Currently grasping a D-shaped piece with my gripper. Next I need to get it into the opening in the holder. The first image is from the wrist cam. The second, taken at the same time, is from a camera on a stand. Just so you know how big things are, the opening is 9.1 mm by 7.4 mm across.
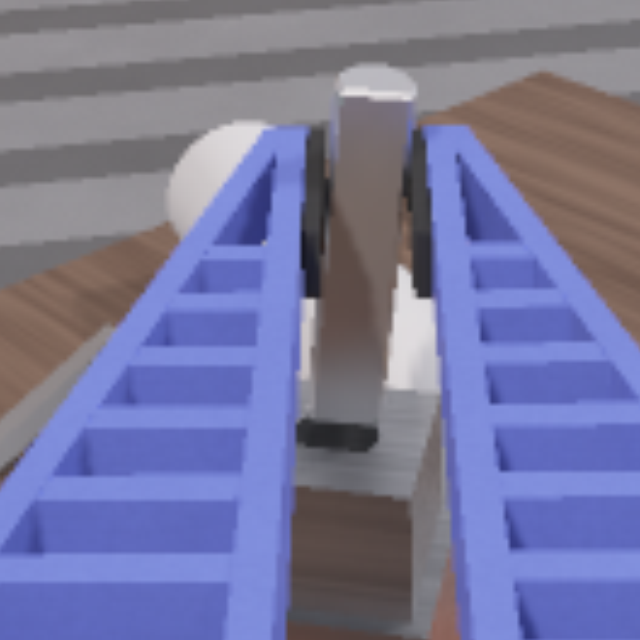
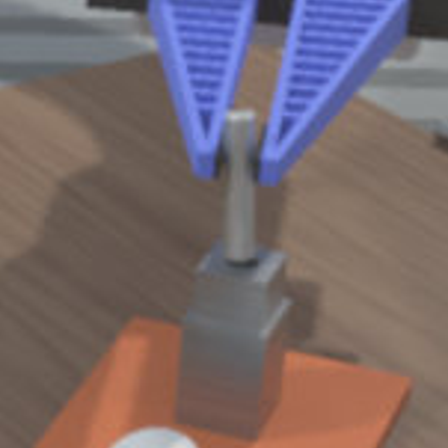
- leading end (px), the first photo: x=344, y=412
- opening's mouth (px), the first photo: x=336, y=433
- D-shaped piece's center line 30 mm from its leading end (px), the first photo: x=367, y=168
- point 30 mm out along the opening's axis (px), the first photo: x=330, y=175
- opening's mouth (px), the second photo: x=242, y=261
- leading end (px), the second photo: x=239, y=256
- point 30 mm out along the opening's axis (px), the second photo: x=252, y=160
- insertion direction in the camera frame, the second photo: [0.02, 0.87, 0.50]
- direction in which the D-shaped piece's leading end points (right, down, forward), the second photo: [0.08, 0.92, 0.38]
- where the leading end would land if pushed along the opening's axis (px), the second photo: x=238, y=262
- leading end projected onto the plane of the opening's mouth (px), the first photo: x=344, y=428
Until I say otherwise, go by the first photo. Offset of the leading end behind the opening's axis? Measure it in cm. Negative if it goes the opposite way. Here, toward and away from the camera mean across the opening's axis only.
0.10
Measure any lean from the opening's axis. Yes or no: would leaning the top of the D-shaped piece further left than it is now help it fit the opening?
yes
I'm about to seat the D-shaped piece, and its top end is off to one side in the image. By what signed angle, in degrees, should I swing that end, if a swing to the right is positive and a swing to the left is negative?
-5°
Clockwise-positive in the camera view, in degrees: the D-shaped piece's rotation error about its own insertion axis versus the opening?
-11°
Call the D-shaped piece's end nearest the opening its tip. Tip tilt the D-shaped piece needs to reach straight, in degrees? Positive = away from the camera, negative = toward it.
-6°
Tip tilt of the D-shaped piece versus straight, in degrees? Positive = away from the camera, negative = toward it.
+6°
